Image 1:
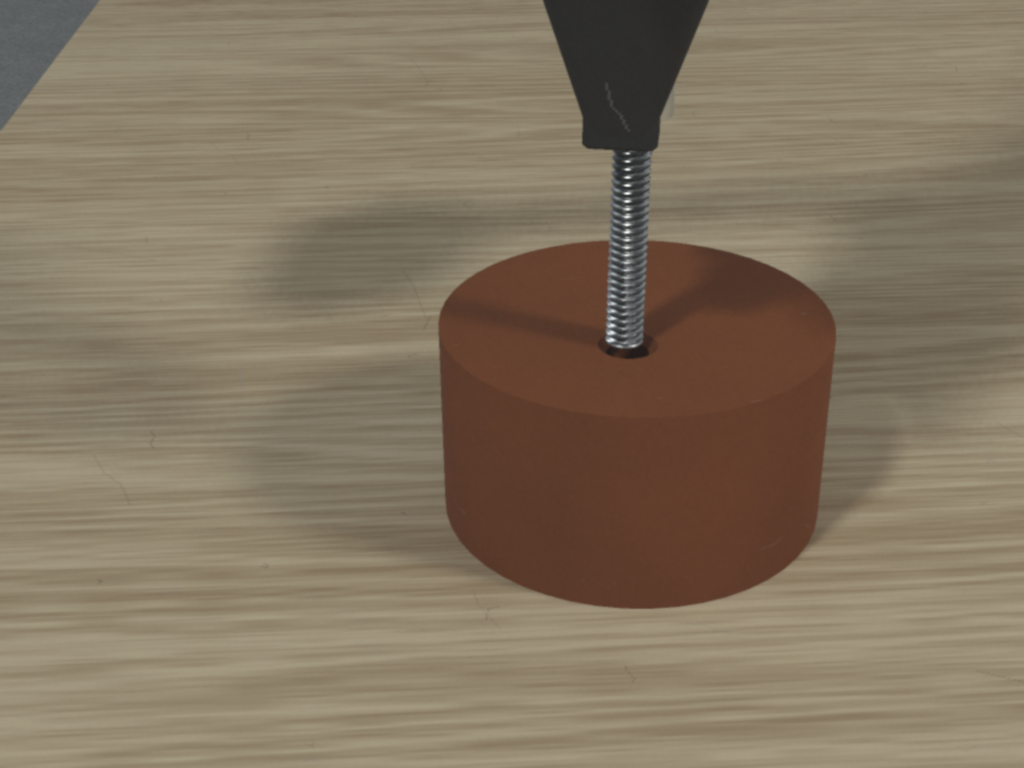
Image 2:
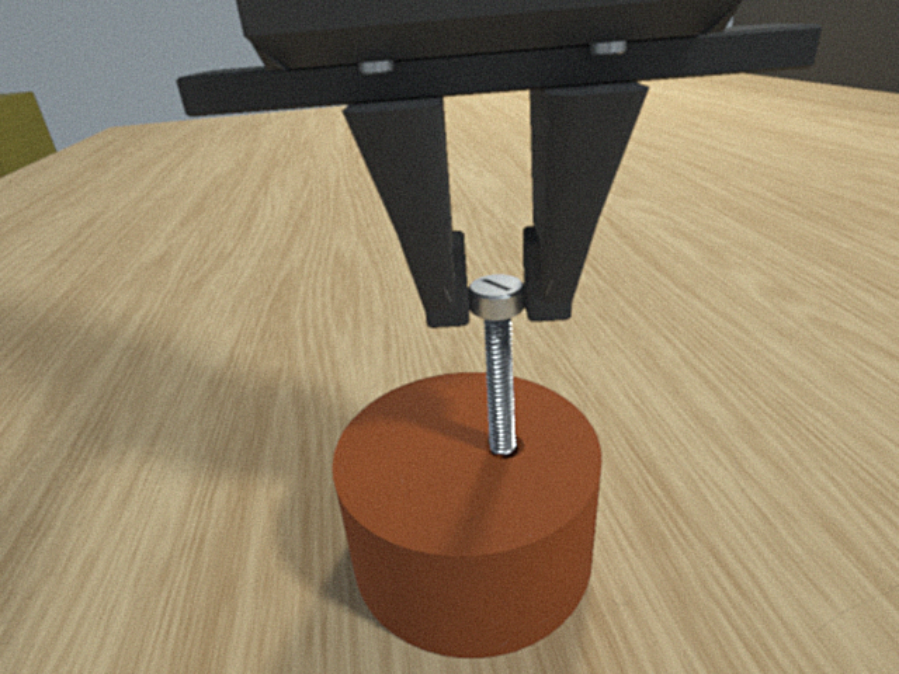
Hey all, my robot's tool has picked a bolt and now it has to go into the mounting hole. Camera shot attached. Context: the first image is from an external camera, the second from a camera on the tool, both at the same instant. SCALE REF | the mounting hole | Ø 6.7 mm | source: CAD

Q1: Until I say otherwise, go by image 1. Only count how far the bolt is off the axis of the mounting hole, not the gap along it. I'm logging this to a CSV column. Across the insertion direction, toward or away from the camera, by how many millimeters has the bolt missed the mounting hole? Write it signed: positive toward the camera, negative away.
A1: -1
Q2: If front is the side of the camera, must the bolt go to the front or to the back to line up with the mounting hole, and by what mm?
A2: To the front, 1 mm.
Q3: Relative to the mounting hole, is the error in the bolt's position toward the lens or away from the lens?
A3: Away from the lens
